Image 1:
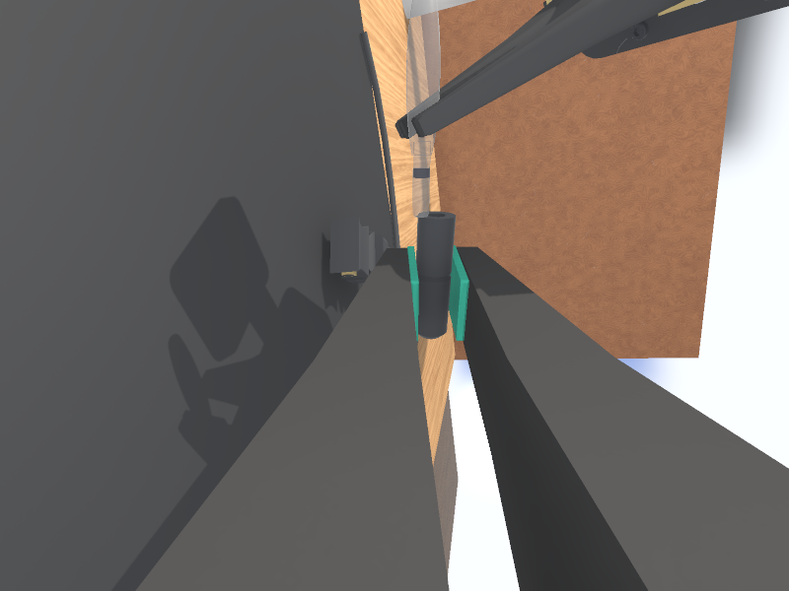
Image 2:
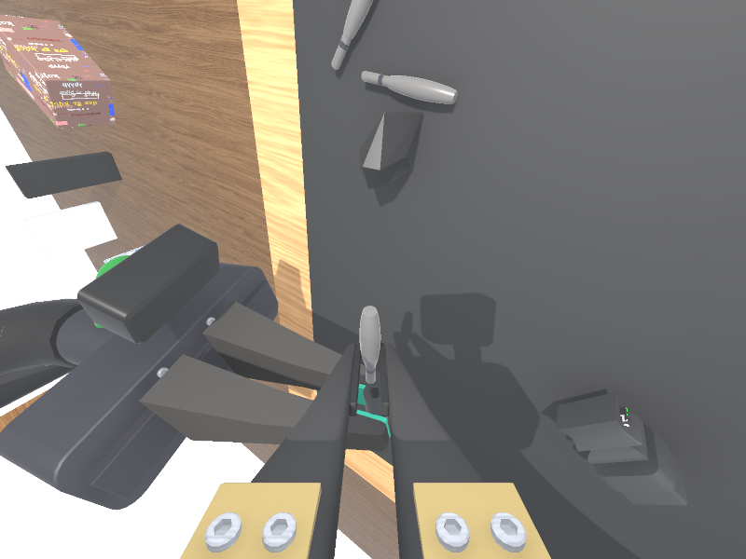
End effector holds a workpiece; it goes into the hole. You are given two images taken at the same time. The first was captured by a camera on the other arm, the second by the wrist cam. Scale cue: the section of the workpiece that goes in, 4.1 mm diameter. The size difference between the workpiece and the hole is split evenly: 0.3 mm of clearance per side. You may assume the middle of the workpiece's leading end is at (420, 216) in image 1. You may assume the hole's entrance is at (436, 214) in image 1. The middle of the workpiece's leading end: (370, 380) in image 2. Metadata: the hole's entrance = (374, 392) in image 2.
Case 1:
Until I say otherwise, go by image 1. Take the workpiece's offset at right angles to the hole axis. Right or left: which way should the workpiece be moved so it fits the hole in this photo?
right
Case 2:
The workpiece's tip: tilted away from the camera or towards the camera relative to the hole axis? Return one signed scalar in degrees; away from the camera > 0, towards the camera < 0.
-2.6
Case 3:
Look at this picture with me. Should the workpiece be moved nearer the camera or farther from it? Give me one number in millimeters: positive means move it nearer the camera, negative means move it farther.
-4 mm
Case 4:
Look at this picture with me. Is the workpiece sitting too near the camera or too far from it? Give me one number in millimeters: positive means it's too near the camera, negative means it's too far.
+4 mm
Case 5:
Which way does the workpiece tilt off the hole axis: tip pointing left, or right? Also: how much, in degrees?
Right, 1.4°
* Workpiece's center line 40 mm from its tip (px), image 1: (423, 27)
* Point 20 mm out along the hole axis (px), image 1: (441, 130)
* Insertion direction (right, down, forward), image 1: [-0.01, 0.92, 0.40]
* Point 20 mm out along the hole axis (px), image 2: (372, 368)
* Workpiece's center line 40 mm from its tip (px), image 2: (369, 322)
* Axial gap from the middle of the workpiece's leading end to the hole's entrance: 0 mm
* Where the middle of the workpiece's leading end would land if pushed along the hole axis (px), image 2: (370, 380)
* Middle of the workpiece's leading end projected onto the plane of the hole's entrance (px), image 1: (420, 217)
